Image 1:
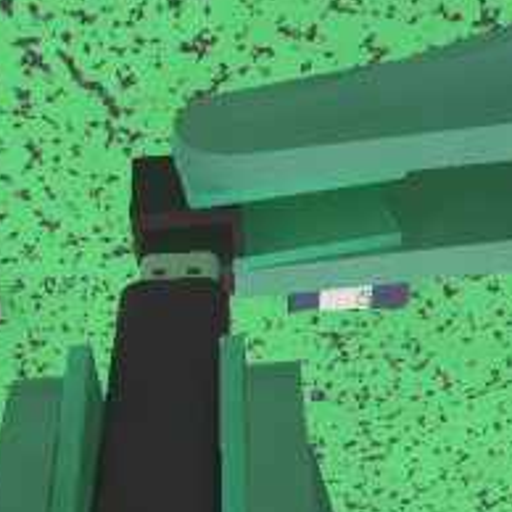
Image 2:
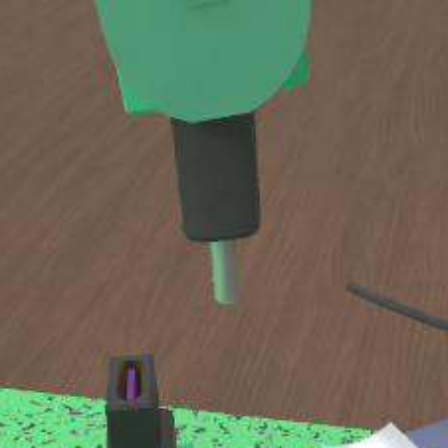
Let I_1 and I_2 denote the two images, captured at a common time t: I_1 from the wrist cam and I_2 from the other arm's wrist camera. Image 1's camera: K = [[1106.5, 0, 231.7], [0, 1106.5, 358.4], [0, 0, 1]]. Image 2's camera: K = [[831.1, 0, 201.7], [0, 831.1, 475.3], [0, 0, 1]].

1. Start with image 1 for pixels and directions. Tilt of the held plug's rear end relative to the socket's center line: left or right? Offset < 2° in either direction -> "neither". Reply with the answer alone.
left

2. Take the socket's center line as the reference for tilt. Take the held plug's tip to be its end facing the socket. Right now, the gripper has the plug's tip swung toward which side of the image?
Right

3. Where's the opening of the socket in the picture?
x=188, y=283

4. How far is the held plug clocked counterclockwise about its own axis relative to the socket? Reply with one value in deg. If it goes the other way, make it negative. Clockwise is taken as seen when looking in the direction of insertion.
0

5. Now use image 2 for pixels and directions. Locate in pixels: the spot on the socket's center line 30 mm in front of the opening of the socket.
x=87, y=95

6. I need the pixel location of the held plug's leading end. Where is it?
x=226, y=288

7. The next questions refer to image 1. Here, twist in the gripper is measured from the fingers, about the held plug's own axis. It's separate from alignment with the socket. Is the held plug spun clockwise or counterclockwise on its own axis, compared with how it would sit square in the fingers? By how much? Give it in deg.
0°

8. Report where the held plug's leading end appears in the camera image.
x=179, y=260

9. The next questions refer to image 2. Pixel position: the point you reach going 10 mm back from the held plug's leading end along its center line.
x=218, y=191

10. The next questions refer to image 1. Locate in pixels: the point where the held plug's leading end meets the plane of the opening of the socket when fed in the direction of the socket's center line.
x=179, y=206

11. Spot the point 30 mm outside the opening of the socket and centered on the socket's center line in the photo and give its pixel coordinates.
x=190, y=470

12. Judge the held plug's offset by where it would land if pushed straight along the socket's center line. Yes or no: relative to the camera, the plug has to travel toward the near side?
No

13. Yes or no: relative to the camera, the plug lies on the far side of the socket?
No

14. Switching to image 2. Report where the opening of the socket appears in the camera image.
x=129, y=379

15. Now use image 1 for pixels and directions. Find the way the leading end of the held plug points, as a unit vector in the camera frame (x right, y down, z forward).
[0.02, -0.70, 0.71]

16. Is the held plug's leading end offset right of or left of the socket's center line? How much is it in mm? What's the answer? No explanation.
1.0 mm left

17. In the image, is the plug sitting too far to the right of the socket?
No

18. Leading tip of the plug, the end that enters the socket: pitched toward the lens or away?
Toward the lens

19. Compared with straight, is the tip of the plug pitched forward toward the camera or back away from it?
The tip is pitched forward toward the camera.

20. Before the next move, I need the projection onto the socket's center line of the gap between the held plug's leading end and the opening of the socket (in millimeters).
10.2

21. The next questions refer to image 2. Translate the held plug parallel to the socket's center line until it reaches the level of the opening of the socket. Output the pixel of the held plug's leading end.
x=231, y=371
